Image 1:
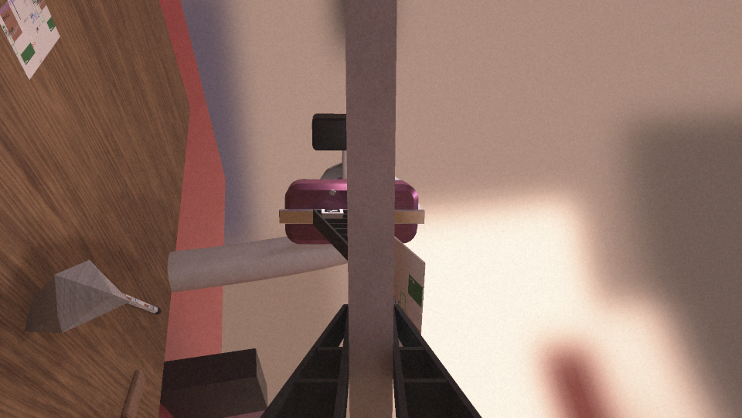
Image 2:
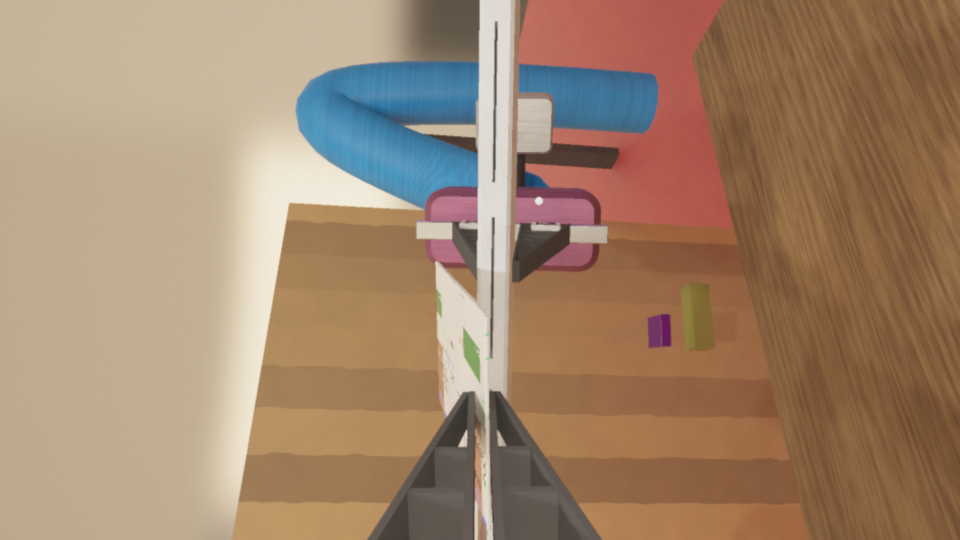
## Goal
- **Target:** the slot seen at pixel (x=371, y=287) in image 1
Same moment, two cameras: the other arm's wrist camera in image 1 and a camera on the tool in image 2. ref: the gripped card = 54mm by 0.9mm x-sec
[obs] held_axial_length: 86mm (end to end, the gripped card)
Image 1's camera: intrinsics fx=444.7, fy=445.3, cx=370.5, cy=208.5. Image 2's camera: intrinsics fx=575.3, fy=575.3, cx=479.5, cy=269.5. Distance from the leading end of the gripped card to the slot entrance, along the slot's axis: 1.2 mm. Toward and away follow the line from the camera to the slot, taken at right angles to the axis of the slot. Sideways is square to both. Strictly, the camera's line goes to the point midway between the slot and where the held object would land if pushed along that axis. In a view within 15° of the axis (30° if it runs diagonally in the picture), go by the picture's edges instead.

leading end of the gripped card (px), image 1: (420, 325)
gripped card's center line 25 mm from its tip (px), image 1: (399, 299)
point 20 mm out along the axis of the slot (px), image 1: (371, 270)
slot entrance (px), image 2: (492, 289)
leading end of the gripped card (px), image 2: (438, 331)
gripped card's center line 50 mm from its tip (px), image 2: (461, 375)
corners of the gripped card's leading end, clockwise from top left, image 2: (435, 265), (438, 264), (441, 395), (439, 396)
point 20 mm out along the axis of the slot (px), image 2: (487, 303)
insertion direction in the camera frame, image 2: [0.10, -0.20, 0.98]
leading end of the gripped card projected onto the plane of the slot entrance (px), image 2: (439, 330)
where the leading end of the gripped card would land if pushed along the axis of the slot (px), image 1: (421, 327)

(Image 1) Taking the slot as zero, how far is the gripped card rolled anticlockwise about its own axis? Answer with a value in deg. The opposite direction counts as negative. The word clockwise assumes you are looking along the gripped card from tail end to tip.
1.3

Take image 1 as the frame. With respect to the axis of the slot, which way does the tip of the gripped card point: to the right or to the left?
right

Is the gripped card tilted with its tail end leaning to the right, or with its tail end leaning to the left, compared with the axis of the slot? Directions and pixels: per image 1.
left

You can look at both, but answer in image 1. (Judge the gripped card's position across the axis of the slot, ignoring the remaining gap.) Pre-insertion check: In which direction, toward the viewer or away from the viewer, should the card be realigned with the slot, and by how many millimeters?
Toward the viewer, 19 mm

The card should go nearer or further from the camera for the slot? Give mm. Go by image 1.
Nearer, 19 mm.

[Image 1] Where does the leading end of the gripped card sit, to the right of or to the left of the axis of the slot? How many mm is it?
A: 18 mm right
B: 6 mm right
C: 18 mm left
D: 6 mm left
A

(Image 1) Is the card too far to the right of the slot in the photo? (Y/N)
Y

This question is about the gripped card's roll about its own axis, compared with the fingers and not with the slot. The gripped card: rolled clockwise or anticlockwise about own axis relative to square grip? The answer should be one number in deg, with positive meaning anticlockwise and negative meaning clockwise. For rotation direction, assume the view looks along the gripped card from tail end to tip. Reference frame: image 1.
0.1

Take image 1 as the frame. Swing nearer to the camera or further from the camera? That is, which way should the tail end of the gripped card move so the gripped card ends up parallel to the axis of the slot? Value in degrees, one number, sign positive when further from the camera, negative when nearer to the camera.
5.2
